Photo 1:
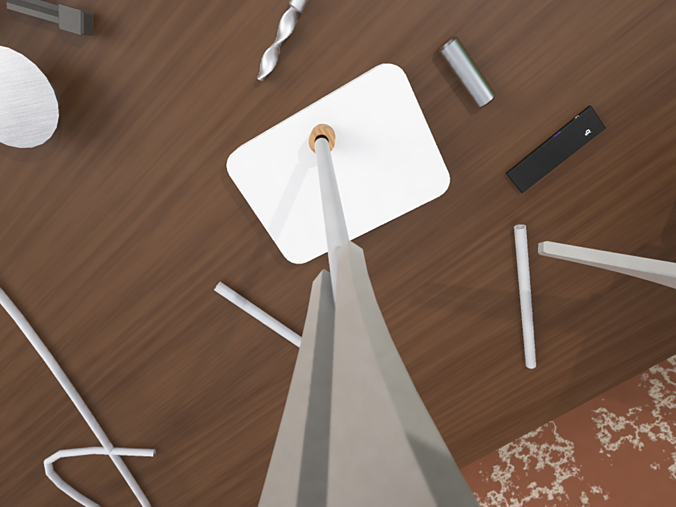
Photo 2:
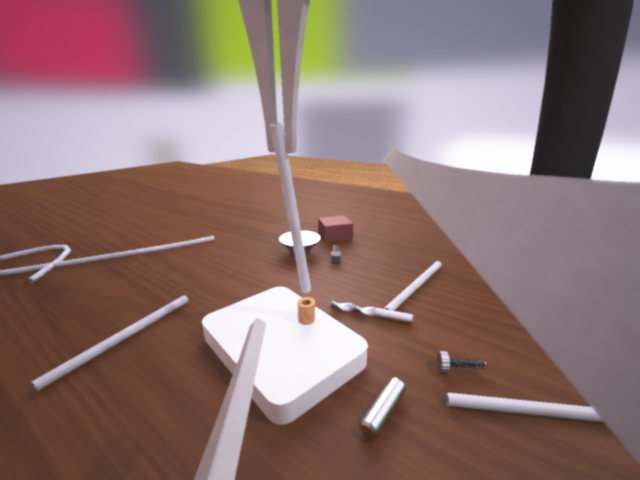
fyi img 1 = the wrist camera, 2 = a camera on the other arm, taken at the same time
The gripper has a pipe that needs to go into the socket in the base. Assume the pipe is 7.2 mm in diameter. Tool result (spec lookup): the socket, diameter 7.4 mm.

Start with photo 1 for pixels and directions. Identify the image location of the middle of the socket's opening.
[321, 141]
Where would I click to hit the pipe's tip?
[321, 145]
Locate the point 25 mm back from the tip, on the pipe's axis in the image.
[324, 163]
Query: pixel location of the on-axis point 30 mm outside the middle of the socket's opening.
[319, 154]
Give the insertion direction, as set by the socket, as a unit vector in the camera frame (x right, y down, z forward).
[0.00, -0.43, 0.90]
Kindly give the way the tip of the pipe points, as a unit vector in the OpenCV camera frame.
[-0.10, -0.55, 0.83]
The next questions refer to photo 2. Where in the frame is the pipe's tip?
[306, 289]
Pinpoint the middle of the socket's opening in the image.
[306, 302]
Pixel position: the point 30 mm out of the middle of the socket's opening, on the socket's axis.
[305, 267]
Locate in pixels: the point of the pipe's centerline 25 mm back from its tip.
[301, 262]
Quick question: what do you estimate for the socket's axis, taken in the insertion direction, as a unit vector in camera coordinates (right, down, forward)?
[0.01, 0.93, 0.37]
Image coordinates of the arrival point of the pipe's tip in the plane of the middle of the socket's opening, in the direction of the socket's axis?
[306, 302]
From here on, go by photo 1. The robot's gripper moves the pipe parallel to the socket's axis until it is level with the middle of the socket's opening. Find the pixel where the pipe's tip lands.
[322, 140]
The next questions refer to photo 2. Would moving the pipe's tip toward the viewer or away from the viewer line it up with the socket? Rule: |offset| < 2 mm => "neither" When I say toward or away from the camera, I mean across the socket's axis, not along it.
neither
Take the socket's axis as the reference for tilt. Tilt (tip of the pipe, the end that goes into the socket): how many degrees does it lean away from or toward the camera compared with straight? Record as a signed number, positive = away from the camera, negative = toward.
7°
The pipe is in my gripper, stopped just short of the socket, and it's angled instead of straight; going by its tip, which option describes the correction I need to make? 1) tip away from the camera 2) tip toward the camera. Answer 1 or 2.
2
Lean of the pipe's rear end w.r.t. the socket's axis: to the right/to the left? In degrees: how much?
Left, 7°
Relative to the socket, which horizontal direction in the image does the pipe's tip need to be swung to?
Left
